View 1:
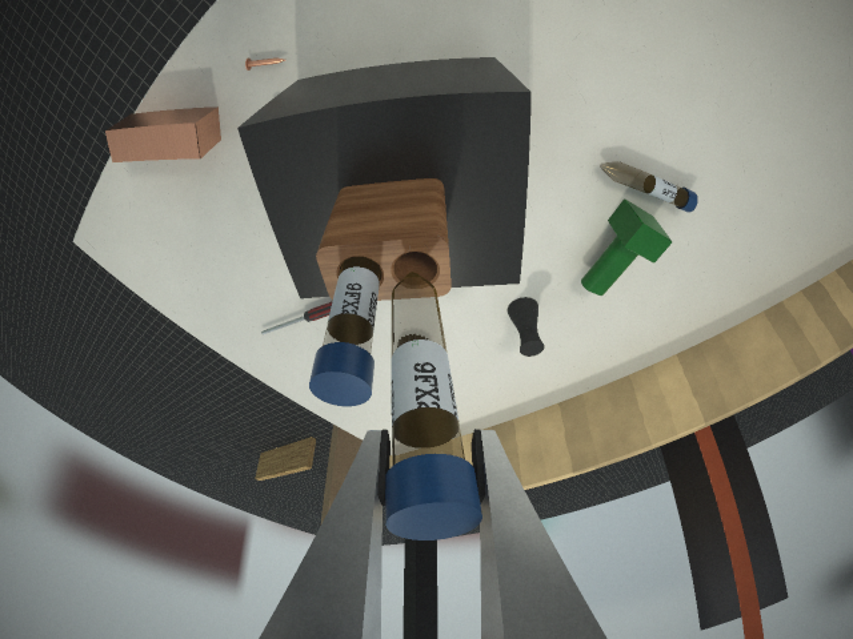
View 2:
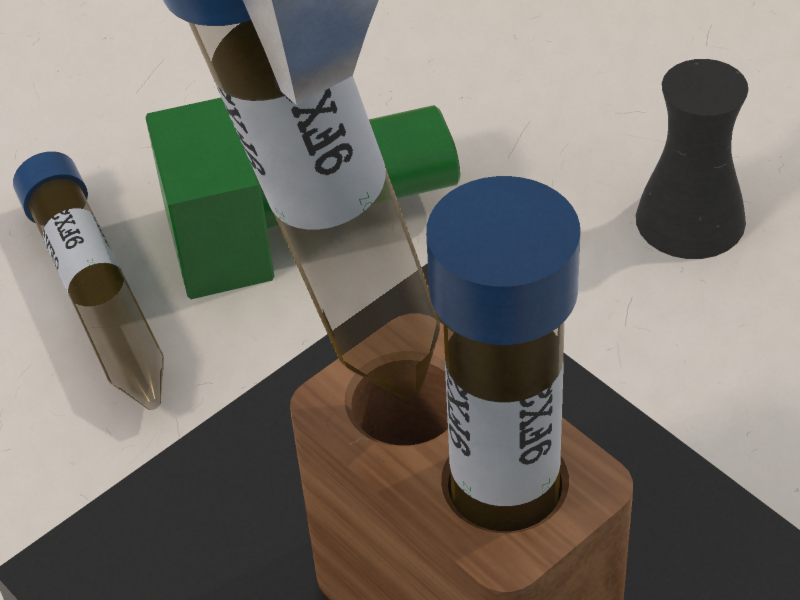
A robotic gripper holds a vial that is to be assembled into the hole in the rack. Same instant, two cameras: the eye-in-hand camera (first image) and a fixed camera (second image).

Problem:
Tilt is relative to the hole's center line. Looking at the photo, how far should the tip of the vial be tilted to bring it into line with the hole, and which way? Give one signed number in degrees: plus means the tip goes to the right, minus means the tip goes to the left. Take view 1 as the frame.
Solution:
4°
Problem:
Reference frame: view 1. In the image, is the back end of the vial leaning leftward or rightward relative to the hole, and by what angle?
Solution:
Rightward, 4°
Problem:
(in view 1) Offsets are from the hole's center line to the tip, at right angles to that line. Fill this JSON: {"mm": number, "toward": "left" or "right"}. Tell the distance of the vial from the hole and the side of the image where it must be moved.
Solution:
{"mm": 1.3, "toward": "right"}
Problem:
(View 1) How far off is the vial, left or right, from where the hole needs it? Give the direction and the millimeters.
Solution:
1.3 mm left
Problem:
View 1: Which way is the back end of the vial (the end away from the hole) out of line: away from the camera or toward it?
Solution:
Toward it
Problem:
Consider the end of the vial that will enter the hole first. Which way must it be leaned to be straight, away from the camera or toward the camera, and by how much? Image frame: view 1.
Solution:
Toward the camera, 10°
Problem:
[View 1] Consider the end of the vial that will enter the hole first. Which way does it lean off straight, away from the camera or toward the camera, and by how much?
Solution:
Away from the camera, 10°
